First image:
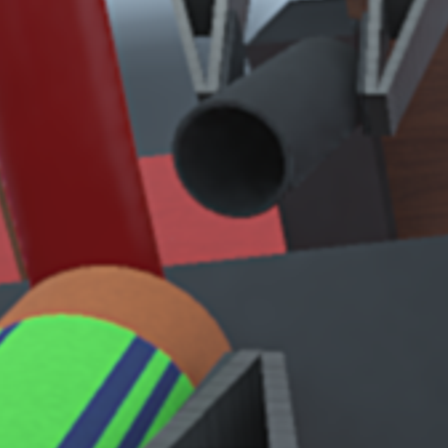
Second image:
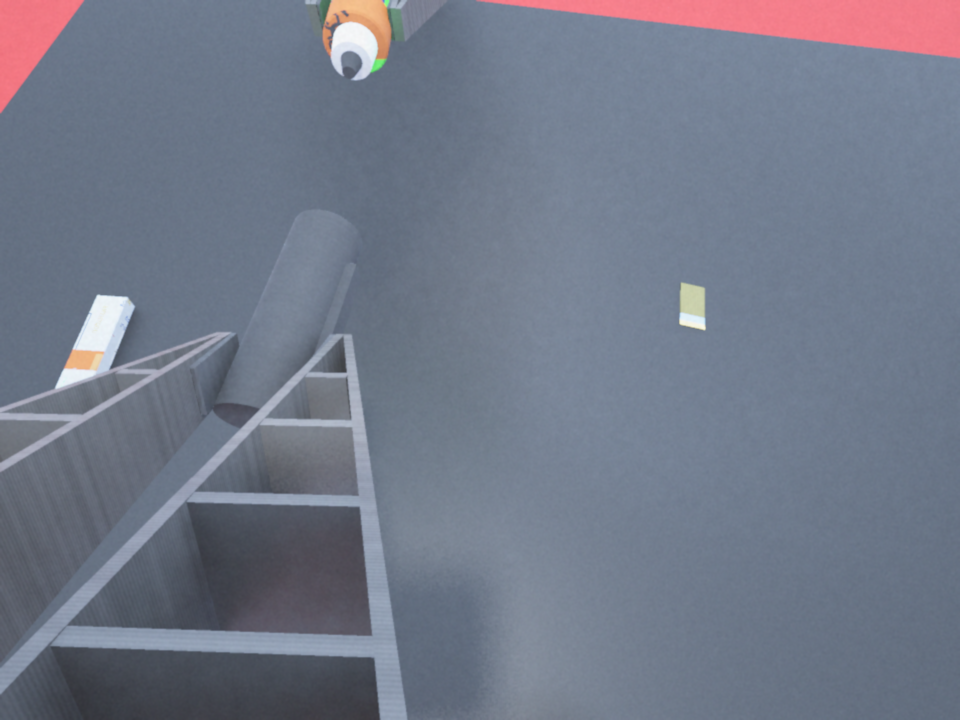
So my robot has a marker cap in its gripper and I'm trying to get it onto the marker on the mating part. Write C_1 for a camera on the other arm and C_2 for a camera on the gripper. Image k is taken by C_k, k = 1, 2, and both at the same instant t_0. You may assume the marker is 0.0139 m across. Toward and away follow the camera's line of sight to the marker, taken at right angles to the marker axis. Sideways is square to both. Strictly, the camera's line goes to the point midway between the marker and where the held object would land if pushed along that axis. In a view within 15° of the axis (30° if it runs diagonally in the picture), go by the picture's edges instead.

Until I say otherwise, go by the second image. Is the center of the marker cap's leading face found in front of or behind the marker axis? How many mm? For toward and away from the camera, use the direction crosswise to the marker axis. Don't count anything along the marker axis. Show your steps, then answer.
The second image: leading end at [329, 233], marker at [348, 72]
The first image: leading end at [231, 160], marker at [157, 320]
Let g be the gap along the axis, d the offset away from the second image's camera, and s the offset to the right in the second image
s ≈ 4.4 mm
In the second image it looks 36.6 mm out along the axis: 0.58 g + 0.81 d - 0.02 s = 36.6
In the first image it looks 24.2 mm out along the axis: 0.41 g - 0.46 d - 0.79 s = 24.2
Solving: g = 65.6 mm, d = -1.7 mm
Answer: In front, 1.7 mm
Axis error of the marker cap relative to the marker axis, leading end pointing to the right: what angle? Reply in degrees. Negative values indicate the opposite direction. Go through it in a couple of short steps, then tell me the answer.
Leading end at [329, 233]
30 mm back along its center line: [290, 333]
If it were straight, that would be at [307, 335]
The difference has a component of 16.8 px to the left
At about 4.69 px/mm, that's 16.8 / 4.69 = 3.6 mm
Its tail end leans asin(3.6 / 30) = 7° that way, so its leading end points to the right
Answer: 7
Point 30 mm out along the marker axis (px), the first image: [217, 233]
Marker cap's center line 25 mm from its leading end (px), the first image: [282, 120]
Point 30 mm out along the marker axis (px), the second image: [333, 138]
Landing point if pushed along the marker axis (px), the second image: [364, 72]
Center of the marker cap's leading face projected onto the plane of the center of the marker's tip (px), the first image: [107, 319]
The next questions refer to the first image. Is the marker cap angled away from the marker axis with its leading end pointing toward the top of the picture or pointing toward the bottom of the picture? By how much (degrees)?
0°
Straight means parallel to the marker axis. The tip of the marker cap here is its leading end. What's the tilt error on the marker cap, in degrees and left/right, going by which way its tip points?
7° left
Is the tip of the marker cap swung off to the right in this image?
No.
